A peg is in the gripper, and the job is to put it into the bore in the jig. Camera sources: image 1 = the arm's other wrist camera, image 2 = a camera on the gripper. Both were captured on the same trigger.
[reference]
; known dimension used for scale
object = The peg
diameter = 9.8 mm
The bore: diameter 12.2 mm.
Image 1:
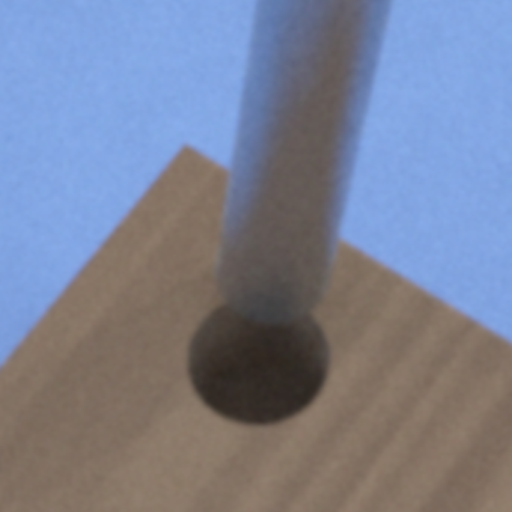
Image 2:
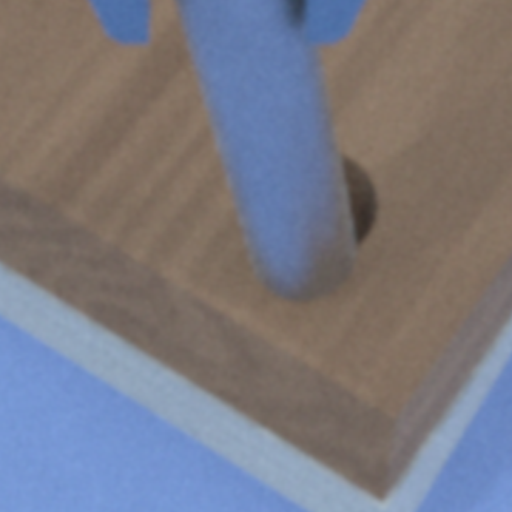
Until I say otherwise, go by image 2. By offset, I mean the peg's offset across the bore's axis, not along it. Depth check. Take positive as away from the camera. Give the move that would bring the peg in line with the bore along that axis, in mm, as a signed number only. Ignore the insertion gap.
+6.8

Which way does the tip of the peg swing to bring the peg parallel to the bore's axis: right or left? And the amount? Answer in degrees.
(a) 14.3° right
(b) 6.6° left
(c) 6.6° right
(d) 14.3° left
b

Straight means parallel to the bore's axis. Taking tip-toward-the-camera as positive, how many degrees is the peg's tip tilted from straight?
-4.2 degrees
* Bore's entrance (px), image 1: [258, 359]
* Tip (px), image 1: [272, 273]
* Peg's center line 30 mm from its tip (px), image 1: [310, 73]
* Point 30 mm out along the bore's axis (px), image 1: [246, 190]
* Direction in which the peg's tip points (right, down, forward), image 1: [-0.12, 0.57, 0.81]
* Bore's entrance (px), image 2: [313, 203]
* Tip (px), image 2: [303, 252]
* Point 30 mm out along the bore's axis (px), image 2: [323, 32]
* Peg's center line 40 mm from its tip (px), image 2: [254, 46]
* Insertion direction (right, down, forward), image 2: [0.00, 0.48, 0.88]
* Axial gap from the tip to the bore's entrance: 3.0 mm
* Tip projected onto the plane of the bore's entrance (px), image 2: [302, 266]
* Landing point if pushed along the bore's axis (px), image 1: [273, 288]

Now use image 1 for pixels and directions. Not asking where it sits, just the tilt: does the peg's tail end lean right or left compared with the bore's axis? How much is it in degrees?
Right, 7.1°

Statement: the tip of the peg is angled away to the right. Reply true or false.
false
